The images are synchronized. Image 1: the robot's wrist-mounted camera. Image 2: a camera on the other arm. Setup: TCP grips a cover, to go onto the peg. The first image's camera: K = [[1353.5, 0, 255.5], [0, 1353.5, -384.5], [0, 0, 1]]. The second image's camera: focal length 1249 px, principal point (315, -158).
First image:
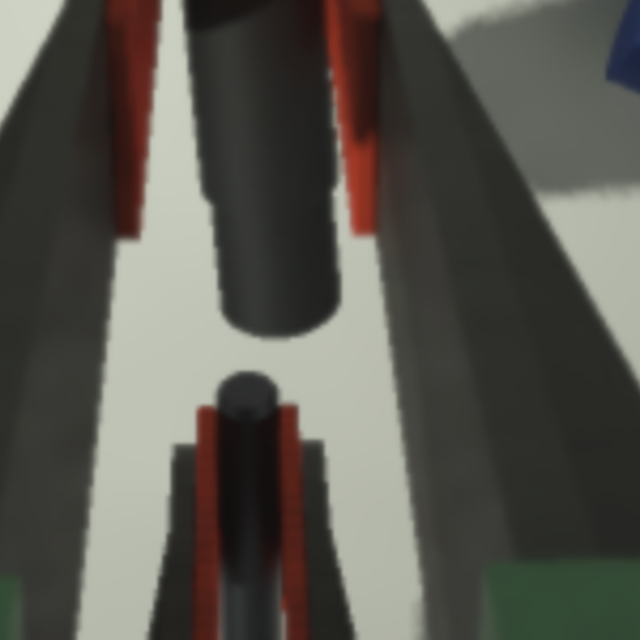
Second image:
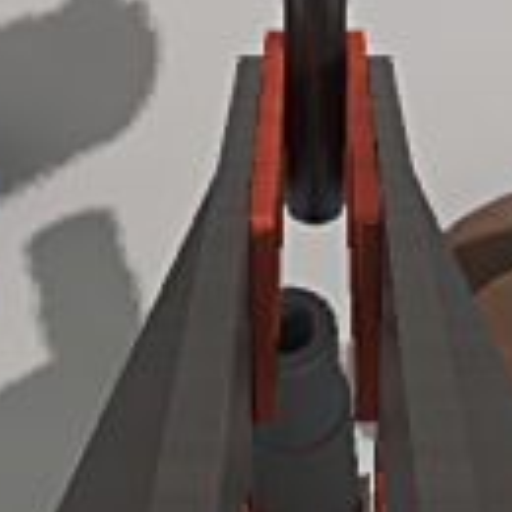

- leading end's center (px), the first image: (281, 301)
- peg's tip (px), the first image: (247, 388)
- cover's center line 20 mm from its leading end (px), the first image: (264, 124)
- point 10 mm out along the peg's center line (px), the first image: (246, 311)
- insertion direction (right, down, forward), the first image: [0.01, 0.98, 0.22]
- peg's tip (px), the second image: (315, 210)
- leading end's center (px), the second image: (284, 327)
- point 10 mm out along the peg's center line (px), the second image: (315, 274)
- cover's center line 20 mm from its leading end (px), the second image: (297, 431)
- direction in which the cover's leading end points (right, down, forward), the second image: [-0.08, -0.86, -0.50]
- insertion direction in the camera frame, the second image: [0.00, -0.91, -0.41]
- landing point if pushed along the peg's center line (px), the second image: (282, 233)
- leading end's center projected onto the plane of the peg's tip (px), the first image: (282, 416)
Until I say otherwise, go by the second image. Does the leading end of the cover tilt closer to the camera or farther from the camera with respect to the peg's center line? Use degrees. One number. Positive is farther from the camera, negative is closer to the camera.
-6
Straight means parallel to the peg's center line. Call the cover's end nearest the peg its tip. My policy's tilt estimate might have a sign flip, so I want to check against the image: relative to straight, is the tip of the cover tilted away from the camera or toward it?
The tip is tilted toward the camera.
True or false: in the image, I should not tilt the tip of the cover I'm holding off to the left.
True
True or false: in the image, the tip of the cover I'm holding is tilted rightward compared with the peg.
False
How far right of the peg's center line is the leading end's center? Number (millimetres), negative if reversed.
-4
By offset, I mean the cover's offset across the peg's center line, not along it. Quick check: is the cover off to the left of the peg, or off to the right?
It's off to the left.
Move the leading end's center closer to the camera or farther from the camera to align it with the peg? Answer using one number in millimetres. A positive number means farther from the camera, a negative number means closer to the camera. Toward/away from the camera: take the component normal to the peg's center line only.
4
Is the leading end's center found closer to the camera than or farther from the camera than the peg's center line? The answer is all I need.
closer
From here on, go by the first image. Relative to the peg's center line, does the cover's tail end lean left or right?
left
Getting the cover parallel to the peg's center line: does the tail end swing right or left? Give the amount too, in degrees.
4° right
